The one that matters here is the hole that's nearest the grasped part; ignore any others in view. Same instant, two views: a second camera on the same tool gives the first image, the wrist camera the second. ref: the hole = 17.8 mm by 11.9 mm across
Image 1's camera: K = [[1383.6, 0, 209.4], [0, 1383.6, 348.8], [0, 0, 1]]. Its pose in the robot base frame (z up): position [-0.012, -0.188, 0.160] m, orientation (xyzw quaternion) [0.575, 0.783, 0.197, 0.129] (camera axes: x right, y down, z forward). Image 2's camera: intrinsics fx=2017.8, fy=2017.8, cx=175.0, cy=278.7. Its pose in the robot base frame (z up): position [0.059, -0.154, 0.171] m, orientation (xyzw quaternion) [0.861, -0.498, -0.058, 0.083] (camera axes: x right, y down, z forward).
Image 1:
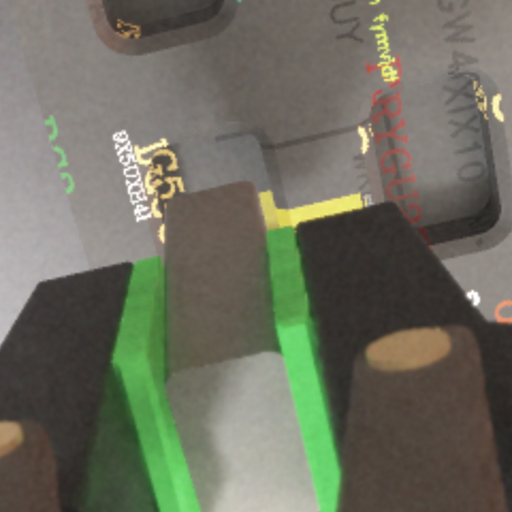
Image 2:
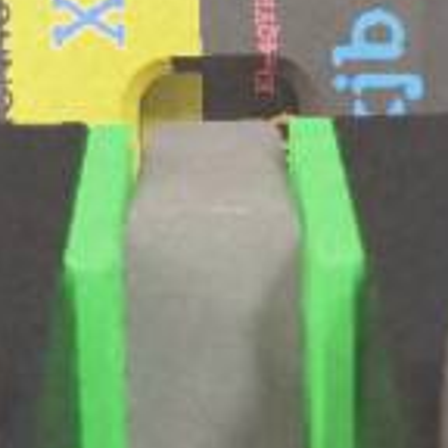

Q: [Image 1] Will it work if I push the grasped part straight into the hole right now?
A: Yes. It's lined up and straight, so slide it straight in.
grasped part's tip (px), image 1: (226, 259)
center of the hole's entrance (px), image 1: (219, 220)
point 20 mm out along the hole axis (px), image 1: (226, 302)
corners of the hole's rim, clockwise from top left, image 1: (143, 155), (256, 128), (292, 282), (185, 307)
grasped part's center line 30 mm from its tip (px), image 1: (241, 412)
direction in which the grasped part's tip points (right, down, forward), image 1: [-0.03, -0.46, 0.89]
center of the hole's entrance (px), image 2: (221, 195)
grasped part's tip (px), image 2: (215, 231)
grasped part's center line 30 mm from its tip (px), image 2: (214, 333)
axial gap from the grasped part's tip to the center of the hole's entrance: 11.7 mm
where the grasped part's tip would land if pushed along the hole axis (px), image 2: (215, 203)
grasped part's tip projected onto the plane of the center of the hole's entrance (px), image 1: (222, 214)
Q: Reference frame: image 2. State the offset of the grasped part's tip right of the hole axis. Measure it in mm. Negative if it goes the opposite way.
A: -0.4
